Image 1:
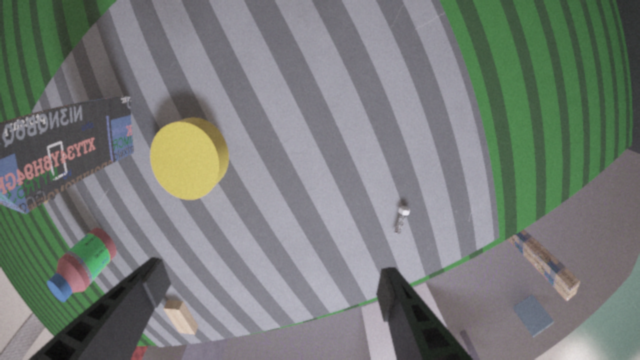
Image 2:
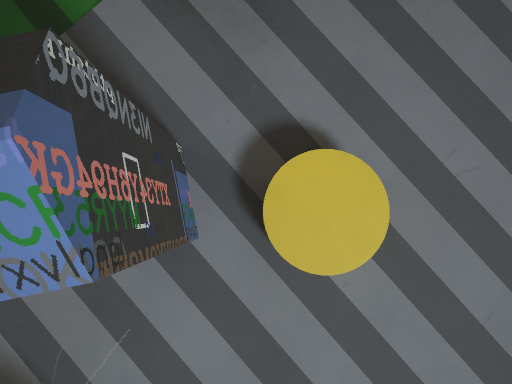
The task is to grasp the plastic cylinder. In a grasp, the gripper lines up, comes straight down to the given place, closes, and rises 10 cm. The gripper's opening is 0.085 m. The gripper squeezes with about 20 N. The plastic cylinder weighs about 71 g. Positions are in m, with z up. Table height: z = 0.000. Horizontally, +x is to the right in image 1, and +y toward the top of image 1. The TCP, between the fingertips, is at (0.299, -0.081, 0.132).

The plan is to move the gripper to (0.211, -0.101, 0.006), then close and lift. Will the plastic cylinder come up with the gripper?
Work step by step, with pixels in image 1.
Open fingertips: (157, 193) and (239, 196)
Their height above the table: 0.006 m
Way in: clear.
The fingers overlap it by 0.019 m from their tips.
They only catch its edge, so the first finger pushes it aside.
Answer: No

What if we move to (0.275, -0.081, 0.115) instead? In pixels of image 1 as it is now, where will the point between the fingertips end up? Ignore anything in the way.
(219, 252)

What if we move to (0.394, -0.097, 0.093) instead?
(447, 246)

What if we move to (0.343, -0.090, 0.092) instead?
(363, 241)

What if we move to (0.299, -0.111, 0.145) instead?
(271, 352)
